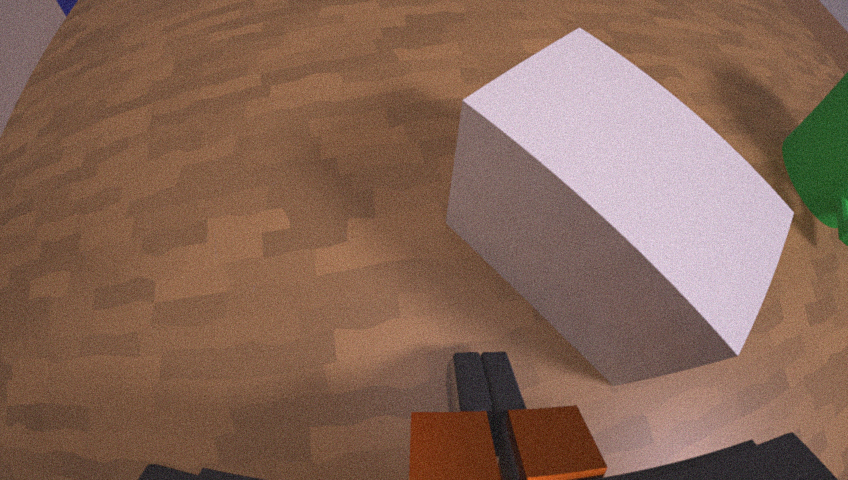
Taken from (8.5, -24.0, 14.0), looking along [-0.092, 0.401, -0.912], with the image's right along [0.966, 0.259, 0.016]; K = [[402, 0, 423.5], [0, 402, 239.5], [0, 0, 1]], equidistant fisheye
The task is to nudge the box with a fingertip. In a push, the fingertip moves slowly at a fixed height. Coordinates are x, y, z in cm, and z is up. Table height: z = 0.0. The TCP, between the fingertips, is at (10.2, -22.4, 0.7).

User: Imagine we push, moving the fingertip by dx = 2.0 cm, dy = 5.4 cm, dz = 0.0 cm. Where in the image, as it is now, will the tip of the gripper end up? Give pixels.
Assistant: (560, 246)

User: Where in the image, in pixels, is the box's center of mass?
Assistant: (609, 216)

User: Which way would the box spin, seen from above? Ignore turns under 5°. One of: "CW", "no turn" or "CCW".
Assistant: CW
